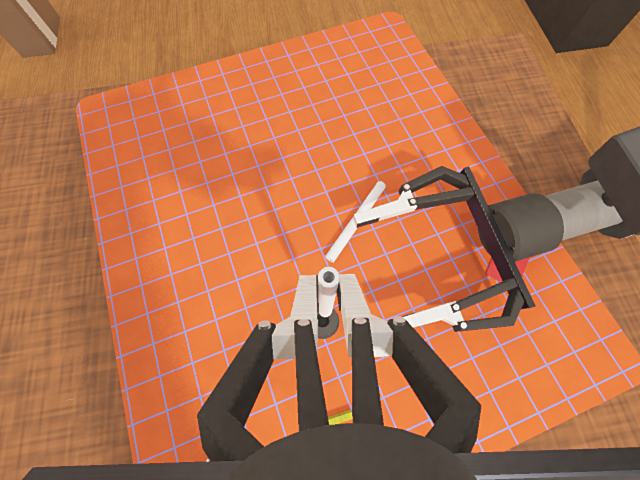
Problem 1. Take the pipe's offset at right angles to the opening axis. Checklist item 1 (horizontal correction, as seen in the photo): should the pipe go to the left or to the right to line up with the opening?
Left
